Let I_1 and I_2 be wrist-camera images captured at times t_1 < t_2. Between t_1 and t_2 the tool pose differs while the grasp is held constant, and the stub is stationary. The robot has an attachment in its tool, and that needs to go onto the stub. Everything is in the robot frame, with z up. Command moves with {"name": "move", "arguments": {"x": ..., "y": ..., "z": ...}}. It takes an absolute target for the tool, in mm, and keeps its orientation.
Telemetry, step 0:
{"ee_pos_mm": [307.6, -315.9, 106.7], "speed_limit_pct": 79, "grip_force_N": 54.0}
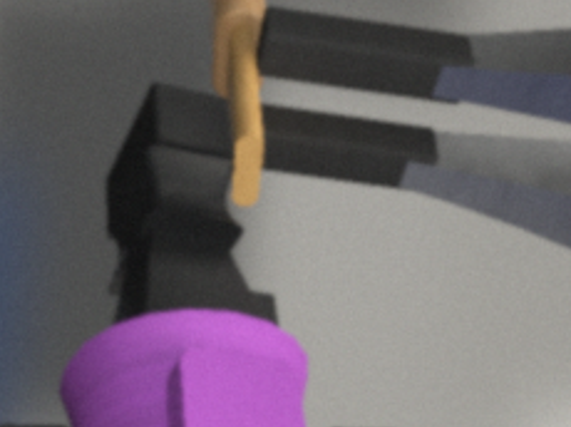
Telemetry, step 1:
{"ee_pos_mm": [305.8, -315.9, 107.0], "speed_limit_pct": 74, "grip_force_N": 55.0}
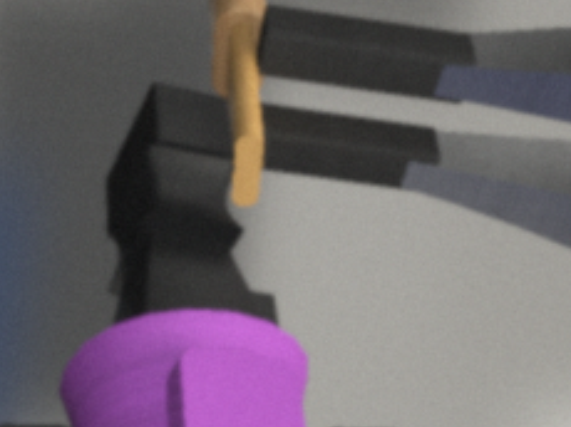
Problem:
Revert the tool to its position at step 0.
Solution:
{"name": "move", "arguments": {"x": 307.6, "y": -315.9, "z": 106.7}}

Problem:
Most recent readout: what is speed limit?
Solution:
74%
